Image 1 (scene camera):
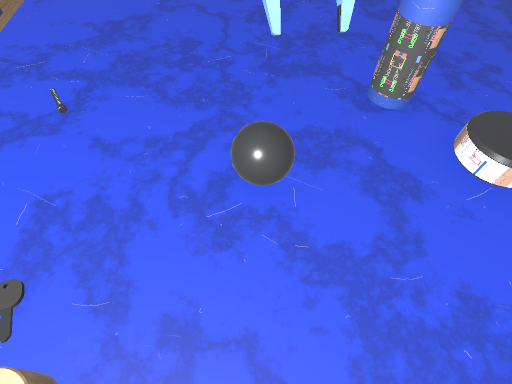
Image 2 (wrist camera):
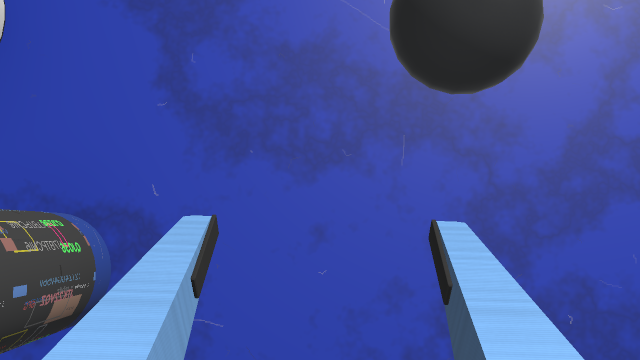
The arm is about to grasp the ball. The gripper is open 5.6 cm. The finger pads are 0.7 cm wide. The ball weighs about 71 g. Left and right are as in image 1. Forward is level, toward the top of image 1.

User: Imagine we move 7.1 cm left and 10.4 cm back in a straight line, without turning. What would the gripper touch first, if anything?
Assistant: Nothing
